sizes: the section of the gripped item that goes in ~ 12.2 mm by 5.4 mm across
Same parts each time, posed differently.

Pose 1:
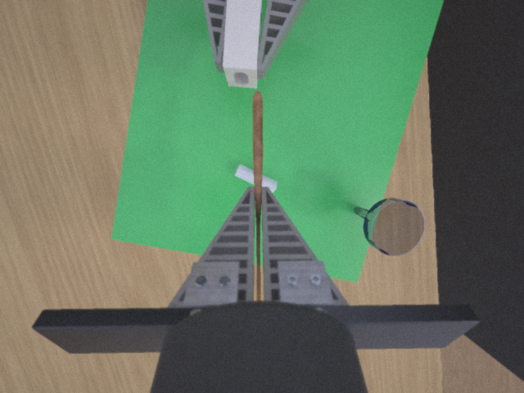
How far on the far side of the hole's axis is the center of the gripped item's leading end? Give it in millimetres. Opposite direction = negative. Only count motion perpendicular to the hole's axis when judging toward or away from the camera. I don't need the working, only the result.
0
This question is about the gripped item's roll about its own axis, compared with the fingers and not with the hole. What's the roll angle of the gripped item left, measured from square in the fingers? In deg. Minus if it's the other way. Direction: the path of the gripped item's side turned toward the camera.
0
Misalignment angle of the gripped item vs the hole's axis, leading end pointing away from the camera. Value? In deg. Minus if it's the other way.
4
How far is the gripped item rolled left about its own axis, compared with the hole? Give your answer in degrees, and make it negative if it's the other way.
0
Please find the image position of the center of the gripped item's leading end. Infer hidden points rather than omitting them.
(257, 93)
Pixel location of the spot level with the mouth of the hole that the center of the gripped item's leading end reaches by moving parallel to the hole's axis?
(258, 80)
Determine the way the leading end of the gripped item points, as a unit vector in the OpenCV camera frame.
[-0.01, -1.00, 0.02]

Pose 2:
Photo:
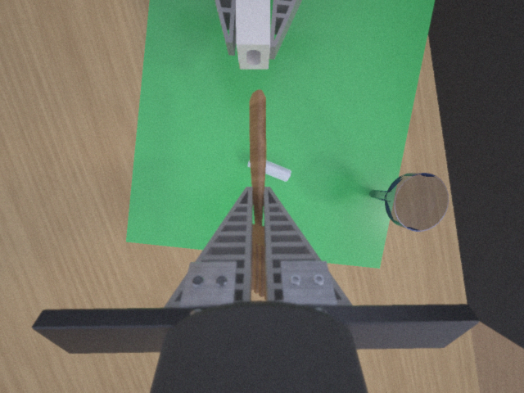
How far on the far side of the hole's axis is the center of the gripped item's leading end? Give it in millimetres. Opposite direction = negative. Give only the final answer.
0
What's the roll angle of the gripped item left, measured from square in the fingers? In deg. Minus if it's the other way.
-32
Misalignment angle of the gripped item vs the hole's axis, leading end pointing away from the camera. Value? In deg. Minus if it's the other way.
-1
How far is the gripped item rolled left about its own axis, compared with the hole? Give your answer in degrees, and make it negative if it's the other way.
-32
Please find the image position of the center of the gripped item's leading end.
(257, 92)
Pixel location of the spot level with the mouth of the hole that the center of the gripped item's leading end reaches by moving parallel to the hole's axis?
(257, 57)
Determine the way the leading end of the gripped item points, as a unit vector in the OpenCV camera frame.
[-0.01, -1.00, -0.03]

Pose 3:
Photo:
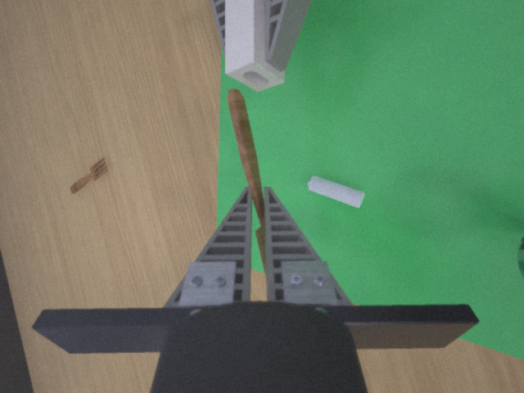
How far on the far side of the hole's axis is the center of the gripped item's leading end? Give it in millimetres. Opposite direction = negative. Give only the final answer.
8
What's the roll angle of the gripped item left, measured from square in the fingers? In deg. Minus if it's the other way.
26
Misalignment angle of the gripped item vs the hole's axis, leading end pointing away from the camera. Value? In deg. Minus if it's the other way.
-11
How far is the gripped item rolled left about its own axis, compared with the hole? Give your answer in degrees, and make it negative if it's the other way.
-11
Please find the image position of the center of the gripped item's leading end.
(234, 90)
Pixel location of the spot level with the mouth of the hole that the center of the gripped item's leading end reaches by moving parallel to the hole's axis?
(234, 86)
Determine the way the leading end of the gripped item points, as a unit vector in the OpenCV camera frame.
[-0.21, -0.96, -0.19]

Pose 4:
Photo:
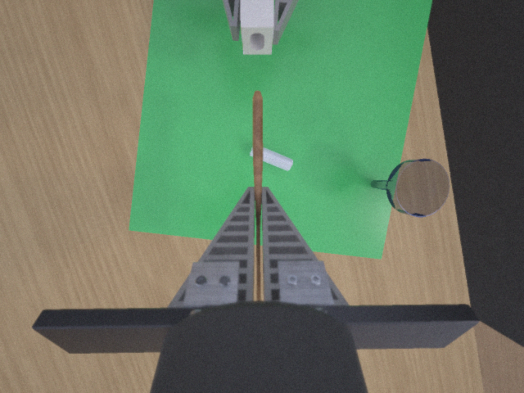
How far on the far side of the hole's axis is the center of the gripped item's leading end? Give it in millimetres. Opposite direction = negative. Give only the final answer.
0
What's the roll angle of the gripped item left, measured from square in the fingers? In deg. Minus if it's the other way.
0
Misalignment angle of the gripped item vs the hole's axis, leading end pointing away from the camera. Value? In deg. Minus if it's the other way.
0
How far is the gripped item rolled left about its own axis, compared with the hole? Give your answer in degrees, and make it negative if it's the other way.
0
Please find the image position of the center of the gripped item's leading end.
(257, 93)
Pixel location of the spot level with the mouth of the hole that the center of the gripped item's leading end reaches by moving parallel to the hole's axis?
(257, 42)
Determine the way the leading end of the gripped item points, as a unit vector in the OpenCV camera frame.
[-0.01, -1.00, 0.02]

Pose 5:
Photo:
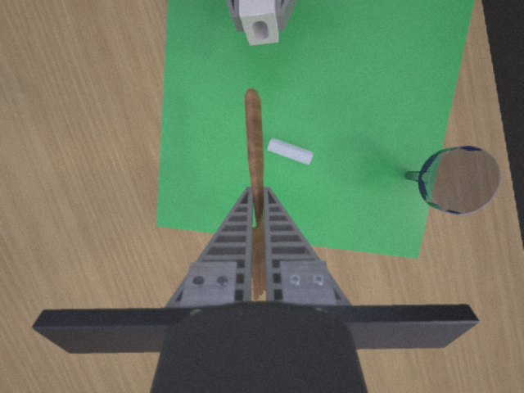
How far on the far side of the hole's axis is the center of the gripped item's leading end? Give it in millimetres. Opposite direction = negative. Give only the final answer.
2
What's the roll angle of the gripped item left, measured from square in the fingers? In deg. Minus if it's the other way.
28
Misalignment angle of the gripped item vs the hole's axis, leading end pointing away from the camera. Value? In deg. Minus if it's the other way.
-4
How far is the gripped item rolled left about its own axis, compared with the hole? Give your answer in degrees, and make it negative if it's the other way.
19
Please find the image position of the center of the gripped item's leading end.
(252, 90)
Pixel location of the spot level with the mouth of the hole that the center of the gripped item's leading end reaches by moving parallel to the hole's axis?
(250, 33)
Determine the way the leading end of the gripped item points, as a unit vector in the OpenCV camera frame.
[-0.05, -0.99, -0.09]

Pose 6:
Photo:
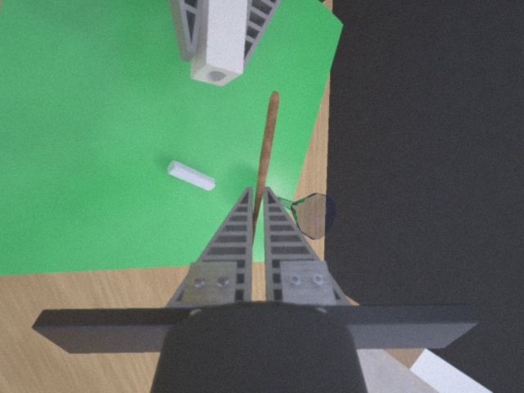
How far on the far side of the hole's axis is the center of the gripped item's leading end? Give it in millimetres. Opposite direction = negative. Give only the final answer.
15
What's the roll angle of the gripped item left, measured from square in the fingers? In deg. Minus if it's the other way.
-1
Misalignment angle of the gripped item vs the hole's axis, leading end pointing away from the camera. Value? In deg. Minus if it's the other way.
5
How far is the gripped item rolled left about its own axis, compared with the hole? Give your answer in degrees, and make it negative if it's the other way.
30
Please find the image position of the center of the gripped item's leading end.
(275, 93)
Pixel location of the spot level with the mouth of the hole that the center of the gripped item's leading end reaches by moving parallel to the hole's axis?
(275, 92)
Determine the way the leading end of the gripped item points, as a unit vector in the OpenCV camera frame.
[0.16, -0.99, -0.01]

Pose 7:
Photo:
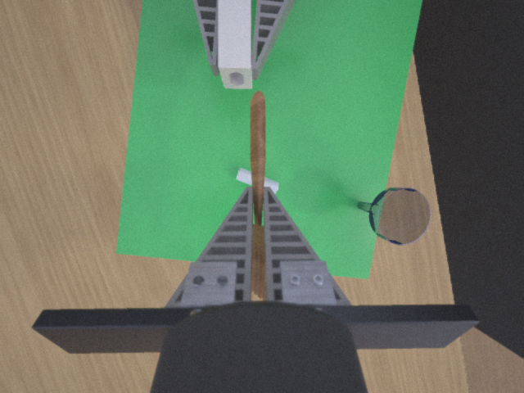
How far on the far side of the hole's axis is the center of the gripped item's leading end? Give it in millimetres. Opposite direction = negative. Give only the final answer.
-3
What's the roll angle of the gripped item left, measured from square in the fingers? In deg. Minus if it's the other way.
-27
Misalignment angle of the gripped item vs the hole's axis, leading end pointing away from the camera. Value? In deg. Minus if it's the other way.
0
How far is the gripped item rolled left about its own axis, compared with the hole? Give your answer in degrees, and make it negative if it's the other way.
-27
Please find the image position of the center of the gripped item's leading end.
(257, 93)
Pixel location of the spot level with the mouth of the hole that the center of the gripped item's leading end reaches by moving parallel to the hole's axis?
(257, 77)
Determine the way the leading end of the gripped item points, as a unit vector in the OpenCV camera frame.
[-0.01, -1.00, 0.02]
